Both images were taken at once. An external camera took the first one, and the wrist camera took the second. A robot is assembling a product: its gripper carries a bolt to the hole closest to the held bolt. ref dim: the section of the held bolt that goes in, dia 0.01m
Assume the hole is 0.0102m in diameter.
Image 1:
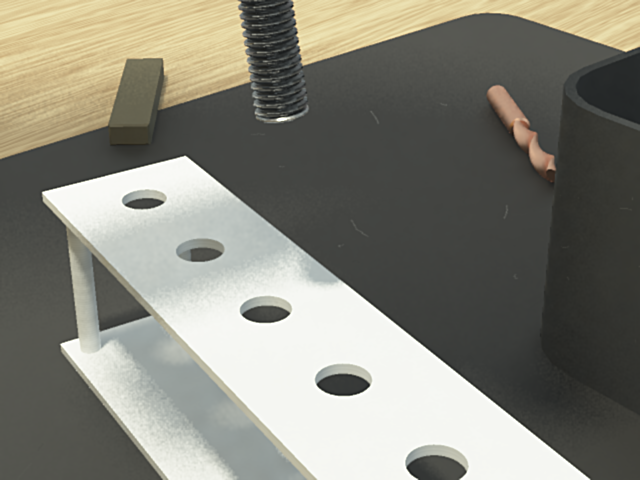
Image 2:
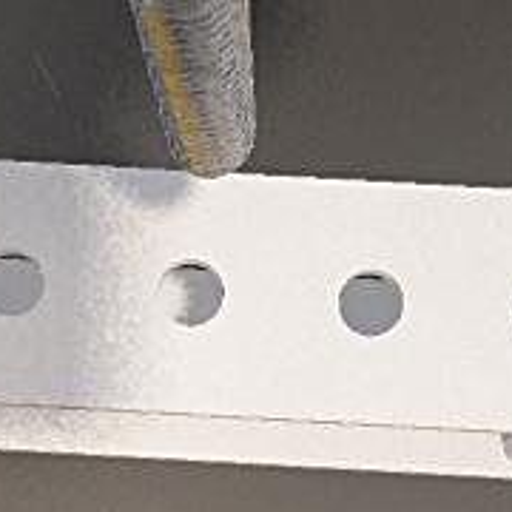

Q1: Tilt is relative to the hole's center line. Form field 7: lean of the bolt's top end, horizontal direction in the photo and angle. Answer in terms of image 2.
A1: Left, 7°

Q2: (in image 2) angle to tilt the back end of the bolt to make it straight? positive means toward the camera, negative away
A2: -5°

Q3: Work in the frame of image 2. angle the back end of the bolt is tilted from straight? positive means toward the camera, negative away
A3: +5°

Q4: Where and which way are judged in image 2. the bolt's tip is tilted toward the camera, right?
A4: no

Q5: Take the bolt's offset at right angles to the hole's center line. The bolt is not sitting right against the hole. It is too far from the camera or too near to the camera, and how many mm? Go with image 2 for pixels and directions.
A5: Too far from the camera, by 4 mm.

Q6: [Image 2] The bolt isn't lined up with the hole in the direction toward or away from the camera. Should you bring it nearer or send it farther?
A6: Nearer

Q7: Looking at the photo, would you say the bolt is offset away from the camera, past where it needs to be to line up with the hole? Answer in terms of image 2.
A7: Yes
